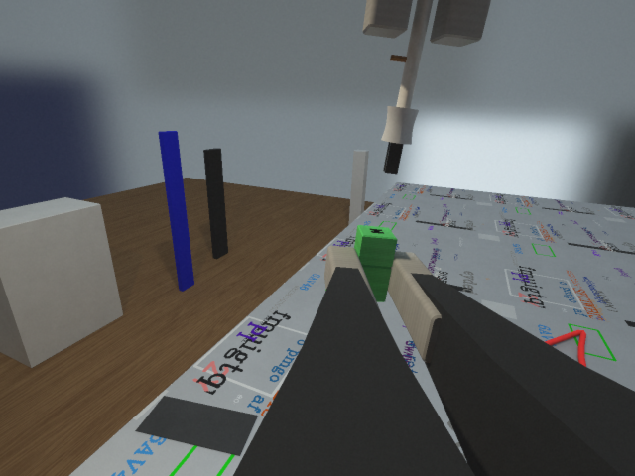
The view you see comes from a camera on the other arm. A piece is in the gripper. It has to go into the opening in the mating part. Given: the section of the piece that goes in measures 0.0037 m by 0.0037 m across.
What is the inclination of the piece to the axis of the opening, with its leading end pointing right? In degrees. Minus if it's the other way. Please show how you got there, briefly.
Leading end at (390,172)
30 mm back along its center line: (412,61)
If it were straight, that would be at (409,62)
The difference has a component of 2.9 px right
At about 3.76 px/mm, that's 2.9 / 3.76 = 0.8 mm
Its back end leans asin(0.8 / 30) = 2° that way, so its leading end points left
Final answer: -2
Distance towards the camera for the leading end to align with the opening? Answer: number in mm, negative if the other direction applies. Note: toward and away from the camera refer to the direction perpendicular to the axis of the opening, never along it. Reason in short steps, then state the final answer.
Leading end at (390,172), opening at (376,231)
Gap along the axis ≈ 20.1 mm
Pushed straight in, it lands at (379,234)
Its miss has a component of 2.9 px towards the camera
Scale that way ≈ 0.91 px/mm
Offset = 2.9 / 0.91 = 3.2 mm
Final answer: -3.2
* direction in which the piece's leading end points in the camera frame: [-0.12, 0.92, 0.37]
